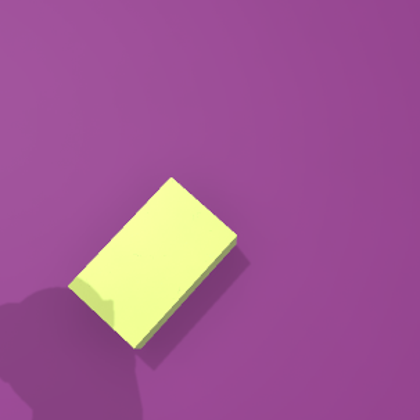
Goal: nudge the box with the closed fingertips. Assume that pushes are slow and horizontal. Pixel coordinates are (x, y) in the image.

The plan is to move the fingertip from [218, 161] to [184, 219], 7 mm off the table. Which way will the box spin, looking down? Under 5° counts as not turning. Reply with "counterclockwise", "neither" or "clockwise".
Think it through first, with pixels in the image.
In the image, it goes mostly down.
The center of mass is at [155, 264].
The push's line passes through the center of mass.
Pushing down, through the center of mass, slides it with almost no turn.
Answer: neither
